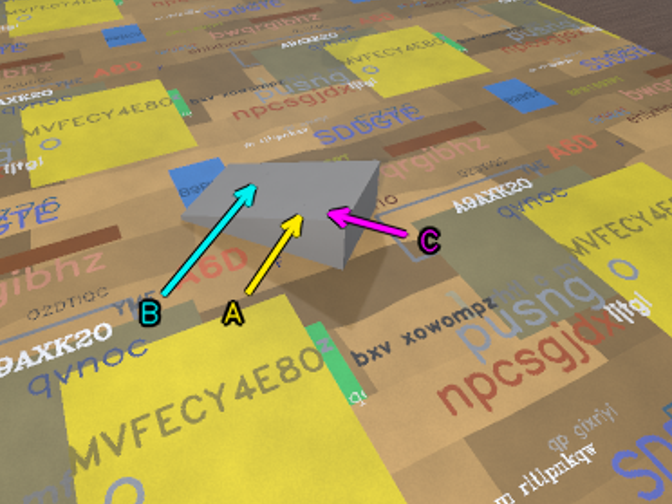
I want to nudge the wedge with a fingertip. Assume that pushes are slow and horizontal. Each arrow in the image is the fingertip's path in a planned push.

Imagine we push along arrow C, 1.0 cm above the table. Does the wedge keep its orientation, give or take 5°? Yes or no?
Yes
